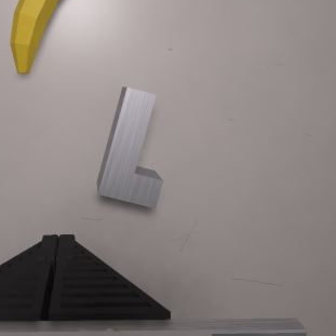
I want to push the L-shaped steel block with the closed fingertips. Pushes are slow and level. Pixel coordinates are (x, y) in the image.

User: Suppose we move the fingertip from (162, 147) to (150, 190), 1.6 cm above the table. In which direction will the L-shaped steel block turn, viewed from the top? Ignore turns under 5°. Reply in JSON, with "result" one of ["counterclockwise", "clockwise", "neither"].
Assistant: {"result": "clockwise"}
